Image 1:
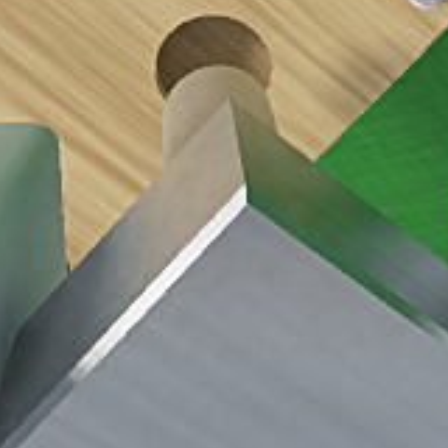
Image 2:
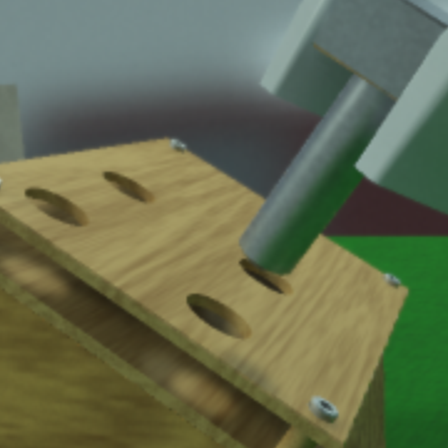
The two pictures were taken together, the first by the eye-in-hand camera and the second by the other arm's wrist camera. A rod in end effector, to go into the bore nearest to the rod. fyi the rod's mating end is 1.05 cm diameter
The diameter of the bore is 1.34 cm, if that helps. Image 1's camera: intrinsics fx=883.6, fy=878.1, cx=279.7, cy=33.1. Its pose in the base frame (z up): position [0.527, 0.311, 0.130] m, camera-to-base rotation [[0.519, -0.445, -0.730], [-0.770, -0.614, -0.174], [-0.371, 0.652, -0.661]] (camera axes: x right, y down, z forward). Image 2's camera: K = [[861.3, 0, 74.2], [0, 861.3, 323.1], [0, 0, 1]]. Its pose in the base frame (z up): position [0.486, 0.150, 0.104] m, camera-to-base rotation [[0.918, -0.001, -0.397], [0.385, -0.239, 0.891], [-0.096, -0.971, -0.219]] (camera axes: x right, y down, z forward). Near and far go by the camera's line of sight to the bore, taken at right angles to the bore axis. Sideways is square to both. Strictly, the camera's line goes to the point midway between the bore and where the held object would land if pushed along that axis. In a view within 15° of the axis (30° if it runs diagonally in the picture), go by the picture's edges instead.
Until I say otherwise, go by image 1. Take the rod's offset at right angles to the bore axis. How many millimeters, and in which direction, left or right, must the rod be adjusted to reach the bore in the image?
1.1 mm, left
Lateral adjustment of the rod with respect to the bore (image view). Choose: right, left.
Left
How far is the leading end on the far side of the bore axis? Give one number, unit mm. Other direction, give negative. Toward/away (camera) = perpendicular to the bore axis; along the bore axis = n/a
-0.6
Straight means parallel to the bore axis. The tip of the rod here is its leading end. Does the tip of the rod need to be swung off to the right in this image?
Yes.
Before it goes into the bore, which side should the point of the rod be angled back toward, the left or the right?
It should be angled back toward the right.
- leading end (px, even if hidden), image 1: (217, 111)
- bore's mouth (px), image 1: (213, 71)
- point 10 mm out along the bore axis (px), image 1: (208, 104)
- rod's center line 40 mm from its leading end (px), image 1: (256, 387)
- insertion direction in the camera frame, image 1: [-0.01, -0.30, 0.96]
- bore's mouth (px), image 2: (219, 315)
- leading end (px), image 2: (261, 260)
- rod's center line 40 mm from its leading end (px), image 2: (412, 51)
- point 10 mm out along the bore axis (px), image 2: (248, 270)
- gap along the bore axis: 13.0 mm
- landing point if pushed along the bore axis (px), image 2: (223, 319)
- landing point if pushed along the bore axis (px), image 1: (223, 68)
